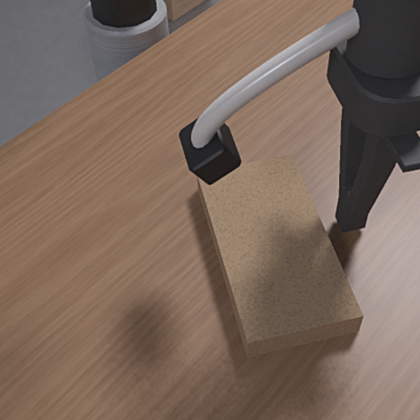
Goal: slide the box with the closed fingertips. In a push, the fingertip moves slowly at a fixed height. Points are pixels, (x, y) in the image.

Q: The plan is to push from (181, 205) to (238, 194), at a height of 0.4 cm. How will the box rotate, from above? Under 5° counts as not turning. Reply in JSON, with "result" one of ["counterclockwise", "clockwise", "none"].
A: {"result": "clockwise"}
